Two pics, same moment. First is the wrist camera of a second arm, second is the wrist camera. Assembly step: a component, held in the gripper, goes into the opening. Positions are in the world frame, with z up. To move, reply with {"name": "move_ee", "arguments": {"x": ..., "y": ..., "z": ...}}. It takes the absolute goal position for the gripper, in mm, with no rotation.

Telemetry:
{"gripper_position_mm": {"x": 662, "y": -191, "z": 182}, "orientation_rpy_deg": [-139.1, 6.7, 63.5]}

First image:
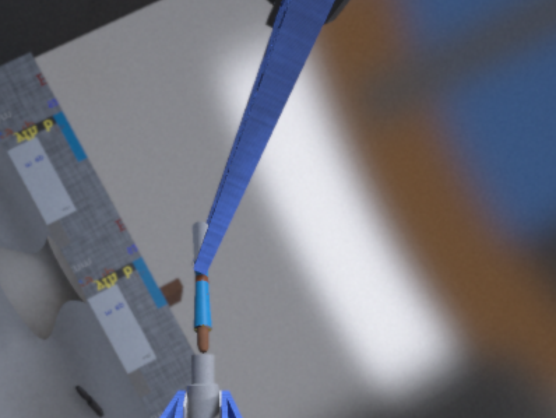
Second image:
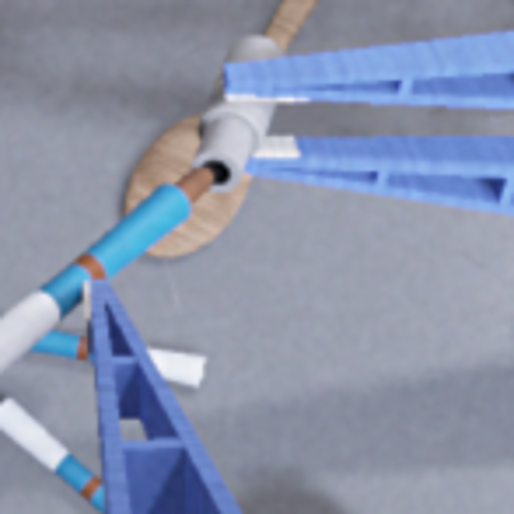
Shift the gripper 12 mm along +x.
{"name": "move_ee", "arguments": {"x": 674, "y": -191, "z": 182}}
